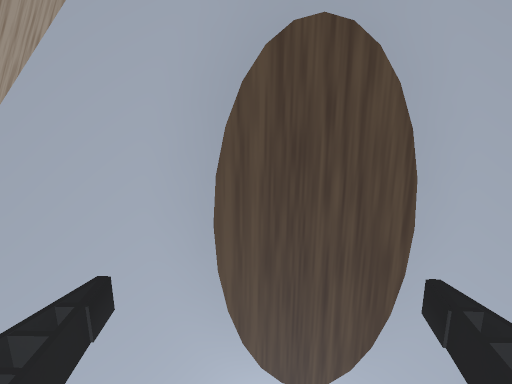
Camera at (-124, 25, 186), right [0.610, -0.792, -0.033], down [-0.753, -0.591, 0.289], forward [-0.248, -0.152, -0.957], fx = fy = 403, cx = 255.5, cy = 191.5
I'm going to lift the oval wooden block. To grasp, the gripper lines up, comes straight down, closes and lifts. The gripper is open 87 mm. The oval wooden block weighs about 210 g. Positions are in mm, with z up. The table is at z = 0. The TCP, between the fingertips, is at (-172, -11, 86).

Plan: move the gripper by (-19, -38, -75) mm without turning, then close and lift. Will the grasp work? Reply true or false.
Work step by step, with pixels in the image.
Open fingertips: (215, 280) and (394, 282)
Their height above the table: 11 mm
Way in: clear.
The fingers overlap it by 24 mm from their tips.
Width at the pads: 72 mm
Once gripped, the pads press on it about 10° from head-on.
Weight: about 210 g
Center of mass: (309, 212), 38 mm horizontally from the middle of where it's gripped
The pads can hold that.
Answer: true
